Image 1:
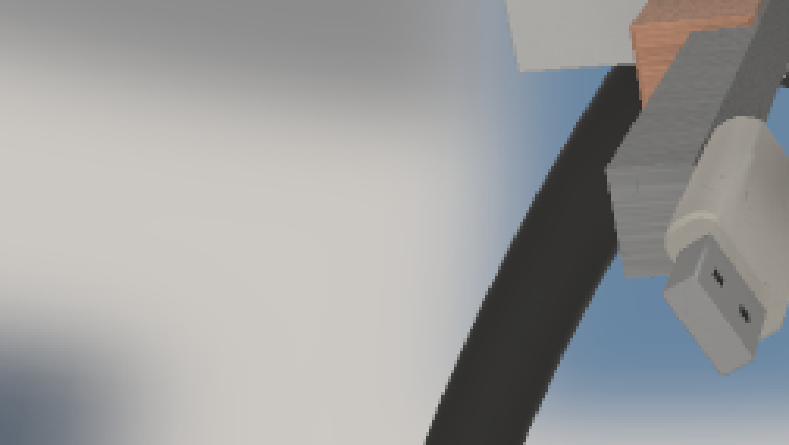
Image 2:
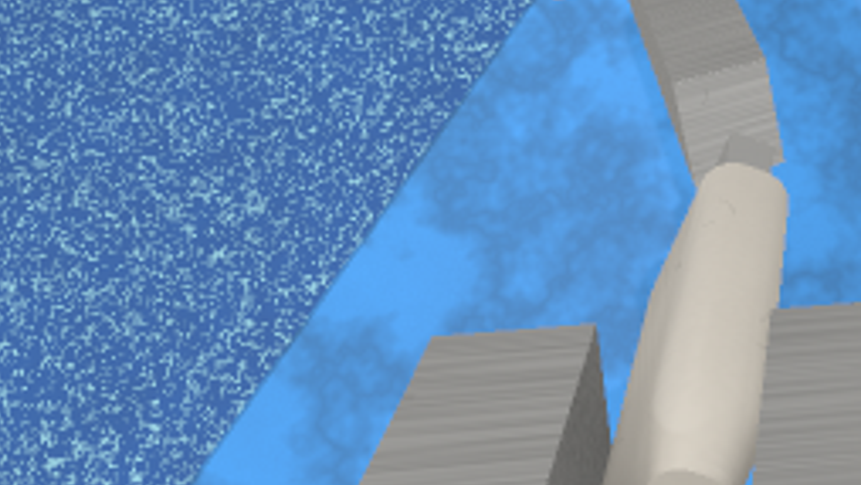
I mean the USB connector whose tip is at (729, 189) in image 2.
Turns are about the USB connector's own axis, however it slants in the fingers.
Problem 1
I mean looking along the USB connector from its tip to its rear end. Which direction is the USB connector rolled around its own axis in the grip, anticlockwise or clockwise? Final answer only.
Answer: anticlockwise
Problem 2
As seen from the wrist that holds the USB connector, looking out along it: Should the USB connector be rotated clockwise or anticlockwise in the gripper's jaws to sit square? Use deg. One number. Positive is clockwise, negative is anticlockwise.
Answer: -27
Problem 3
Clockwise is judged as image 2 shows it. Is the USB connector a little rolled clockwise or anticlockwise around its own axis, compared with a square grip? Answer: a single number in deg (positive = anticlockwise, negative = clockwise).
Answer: -27
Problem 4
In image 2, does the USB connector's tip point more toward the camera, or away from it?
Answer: away
